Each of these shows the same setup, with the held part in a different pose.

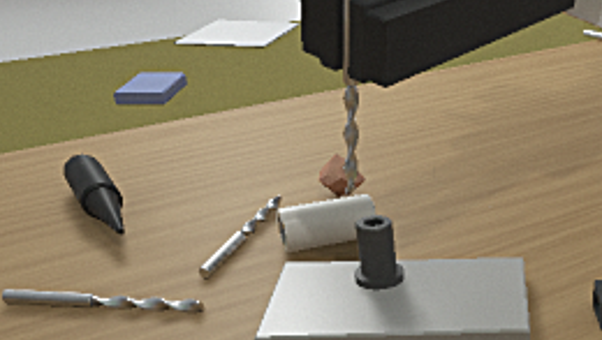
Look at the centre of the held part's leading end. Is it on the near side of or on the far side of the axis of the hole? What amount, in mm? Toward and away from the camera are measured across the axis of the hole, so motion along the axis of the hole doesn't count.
Far side, 8 mm
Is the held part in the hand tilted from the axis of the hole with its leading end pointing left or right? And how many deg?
Left, 6°

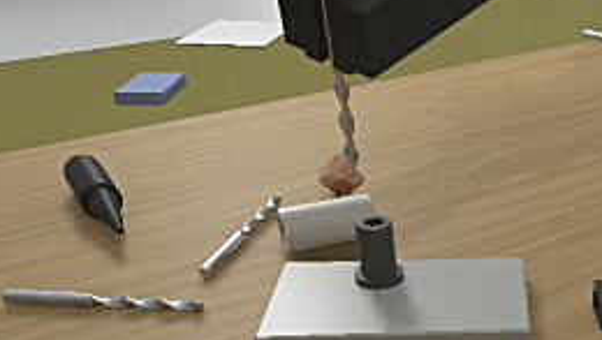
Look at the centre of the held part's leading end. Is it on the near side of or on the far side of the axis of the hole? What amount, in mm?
Far side, 6 mm
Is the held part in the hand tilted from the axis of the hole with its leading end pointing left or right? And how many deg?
Right, 1°

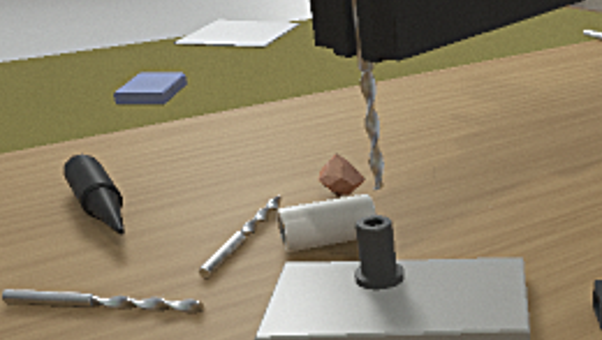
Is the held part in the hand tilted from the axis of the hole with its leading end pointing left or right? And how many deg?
0°

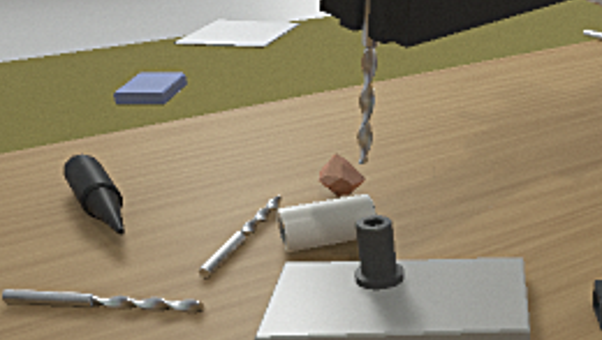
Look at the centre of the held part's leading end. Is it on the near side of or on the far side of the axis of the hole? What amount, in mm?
Far side, 1 mm
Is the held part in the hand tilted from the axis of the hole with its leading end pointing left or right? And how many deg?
Left, 9°

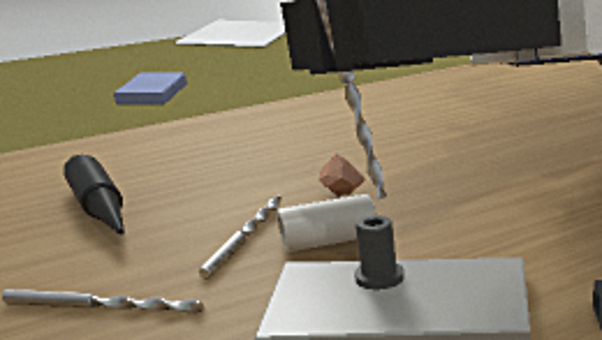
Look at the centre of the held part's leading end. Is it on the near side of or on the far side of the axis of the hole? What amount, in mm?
Far side, 3 mm
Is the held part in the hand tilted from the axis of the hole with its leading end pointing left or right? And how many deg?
Right, 10°

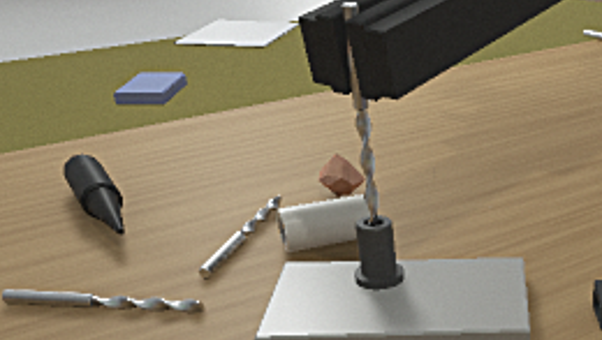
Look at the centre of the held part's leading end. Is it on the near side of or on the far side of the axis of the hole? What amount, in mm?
0 mm
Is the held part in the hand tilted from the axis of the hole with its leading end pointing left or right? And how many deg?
0°

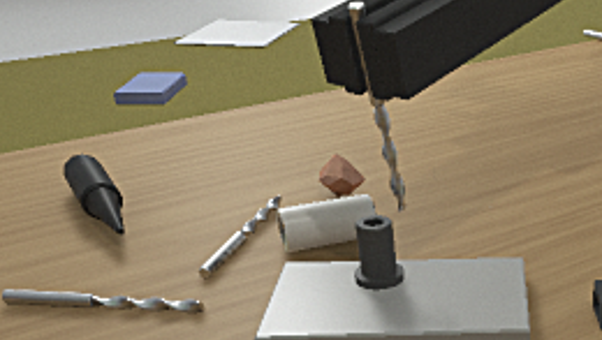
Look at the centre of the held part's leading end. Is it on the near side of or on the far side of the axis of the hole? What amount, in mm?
Far side, 7 mm
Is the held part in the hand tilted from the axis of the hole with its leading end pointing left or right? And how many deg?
Right, 7°

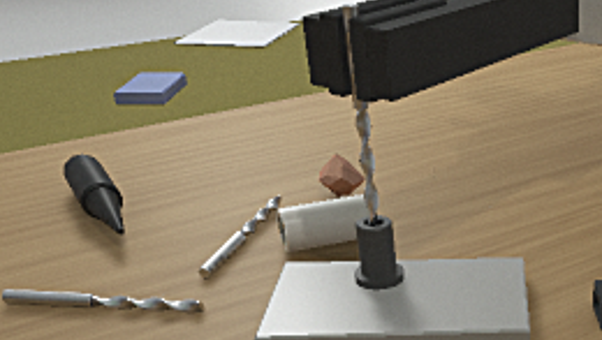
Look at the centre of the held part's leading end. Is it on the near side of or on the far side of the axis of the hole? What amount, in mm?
0 mm
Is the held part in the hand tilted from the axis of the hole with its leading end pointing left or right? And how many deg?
0°
